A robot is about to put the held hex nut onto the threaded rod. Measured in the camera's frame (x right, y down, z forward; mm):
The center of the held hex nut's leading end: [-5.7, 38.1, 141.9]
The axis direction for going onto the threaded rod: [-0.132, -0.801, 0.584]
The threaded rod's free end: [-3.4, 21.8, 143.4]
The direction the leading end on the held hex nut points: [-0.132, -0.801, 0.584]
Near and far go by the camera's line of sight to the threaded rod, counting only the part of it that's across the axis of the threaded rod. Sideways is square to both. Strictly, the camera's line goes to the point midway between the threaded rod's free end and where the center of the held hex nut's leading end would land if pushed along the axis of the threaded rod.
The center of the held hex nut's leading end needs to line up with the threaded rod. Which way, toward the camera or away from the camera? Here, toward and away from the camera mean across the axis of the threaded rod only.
Toward
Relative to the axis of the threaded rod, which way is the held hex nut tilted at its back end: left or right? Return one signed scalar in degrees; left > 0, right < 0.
0
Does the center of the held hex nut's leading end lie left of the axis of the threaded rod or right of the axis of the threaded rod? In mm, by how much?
Left, 4.4 mm
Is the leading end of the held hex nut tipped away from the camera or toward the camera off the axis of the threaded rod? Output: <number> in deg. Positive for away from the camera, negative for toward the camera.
0
